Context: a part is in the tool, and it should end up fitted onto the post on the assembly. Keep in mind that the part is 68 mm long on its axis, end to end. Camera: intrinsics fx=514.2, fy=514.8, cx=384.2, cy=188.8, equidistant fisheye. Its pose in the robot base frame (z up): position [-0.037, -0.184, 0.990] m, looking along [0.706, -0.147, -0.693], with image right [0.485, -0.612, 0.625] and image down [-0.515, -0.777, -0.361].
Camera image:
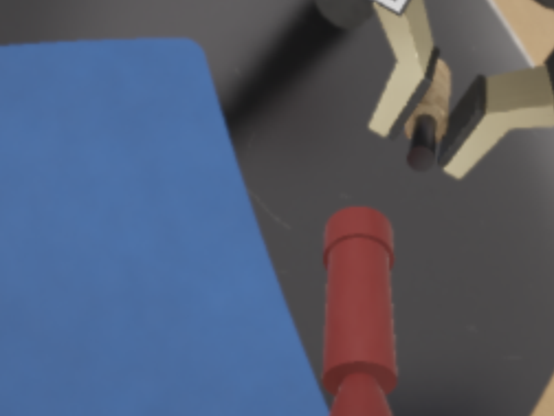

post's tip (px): [420, 159]
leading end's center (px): [358, 232]
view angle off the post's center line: 26 degrees
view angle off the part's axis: 41 degrees
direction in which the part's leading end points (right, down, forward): [-0.04, -0.59, 0.81]
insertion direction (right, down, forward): [0.12, -0.48, 0.87]
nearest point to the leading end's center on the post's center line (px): [418, 180]
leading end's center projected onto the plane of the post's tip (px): [365, 209]
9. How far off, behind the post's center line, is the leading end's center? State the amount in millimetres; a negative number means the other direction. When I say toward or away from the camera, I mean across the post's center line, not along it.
15.2
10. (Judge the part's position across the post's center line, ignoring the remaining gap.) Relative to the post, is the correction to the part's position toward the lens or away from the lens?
Toward the lens
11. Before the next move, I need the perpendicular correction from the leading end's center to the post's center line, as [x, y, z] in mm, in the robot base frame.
[6.0, 2.2, 16.8]
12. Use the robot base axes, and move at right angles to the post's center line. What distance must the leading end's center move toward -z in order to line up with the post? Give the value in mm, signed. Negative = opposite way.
-16.8
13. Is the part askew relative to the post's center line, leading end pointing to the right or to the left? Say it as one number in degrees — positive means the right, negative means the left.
-10
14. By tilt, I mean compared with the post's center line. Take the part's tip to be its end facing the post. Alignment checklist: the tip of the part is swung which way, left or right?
left
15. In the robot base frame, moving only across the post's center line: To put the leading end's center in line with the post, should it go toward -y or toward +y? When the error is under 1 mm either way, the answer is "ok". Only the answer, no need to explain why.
+y
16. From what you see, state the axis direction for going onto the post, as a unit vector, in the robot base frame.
[0.92, 0.18, -0.35]
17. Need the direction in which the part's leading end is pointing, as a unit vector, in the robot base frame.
[0.85, 0.36, -0.37]
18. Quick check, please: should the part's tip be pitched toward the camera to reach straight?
No
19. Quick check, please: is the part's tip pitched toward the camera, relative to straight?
Yes
